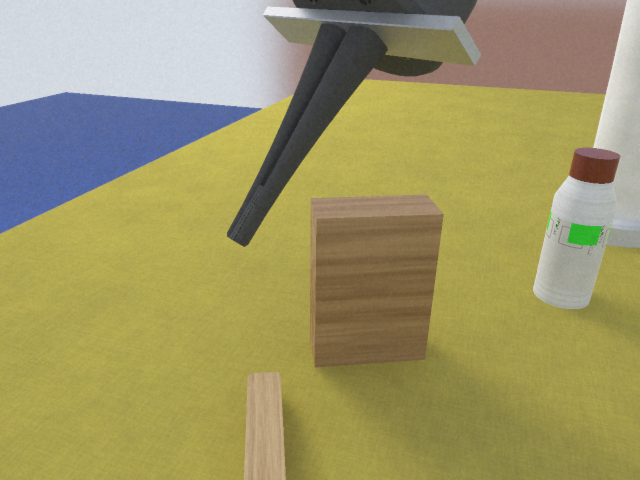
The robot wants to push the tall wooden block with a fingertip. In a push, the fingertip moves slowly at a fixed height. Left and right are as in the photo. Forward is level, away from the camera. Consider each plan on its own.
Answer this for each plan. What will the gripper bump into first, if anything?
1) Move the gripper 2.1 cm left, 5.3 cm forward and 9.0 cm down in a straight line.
The tall wooden block
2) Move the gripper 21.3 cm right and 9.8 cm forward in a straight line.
Nothing
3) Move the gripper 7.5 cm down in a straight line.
The tall wooden block
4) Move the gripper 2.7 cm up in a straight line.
Nothing
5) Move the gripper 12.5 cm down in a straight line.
The tall wooden block
